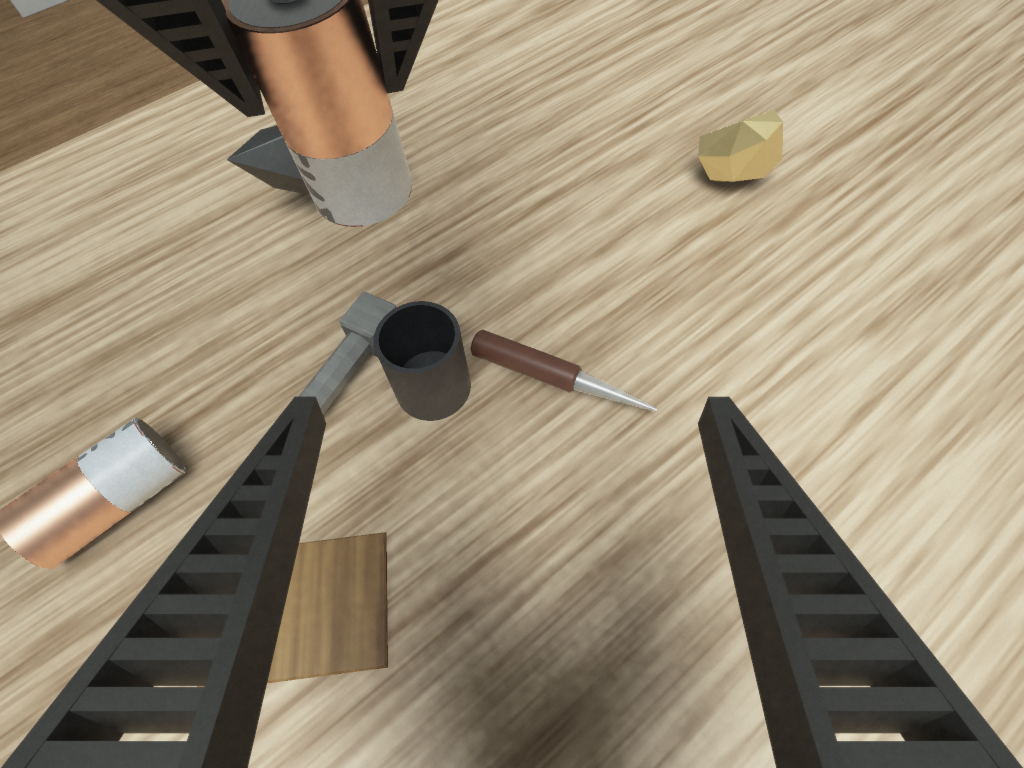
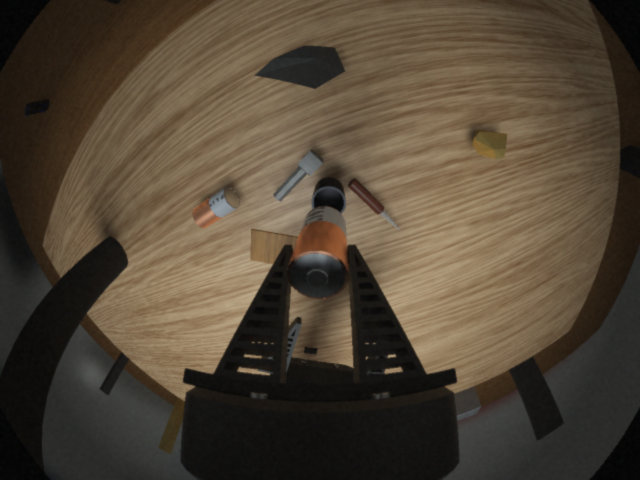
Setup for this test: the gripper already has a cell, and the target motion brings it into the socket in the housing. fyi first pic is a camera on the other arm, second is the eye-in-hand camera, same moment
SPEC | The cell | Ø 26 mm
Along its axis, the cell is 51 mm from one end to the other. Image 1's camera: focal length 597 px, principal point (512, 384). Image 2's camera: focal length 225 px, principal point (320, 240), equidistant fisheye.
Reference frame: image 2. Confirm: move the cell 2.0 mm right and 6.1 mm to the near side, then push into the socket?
Not yet. That move goes the wrong way. Move the cell 2.0 mm right and 6.1 mm to the far side. Then slide it straight in.
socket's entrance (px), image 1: (416, 335)
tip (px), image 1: (363, 191)
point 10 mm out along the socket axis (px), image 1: (411, 318)
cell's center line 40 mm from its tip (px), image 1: (308, 42)
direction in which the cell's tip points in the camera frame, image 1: [0.07, 0.49, 0.87]
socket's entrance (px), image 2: (328, 203)
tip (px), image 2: (324, 226)
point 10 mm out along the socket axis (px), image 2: (328, 207)
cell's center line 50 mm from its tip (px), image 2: (317, 277)
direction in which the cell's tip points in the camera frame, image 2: [0.08, -0.48, 0.87]
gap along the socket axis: 60.0 mm
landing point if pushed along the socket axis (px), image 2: (326, 196)
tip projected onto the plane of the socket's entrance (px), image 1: (408, 323)
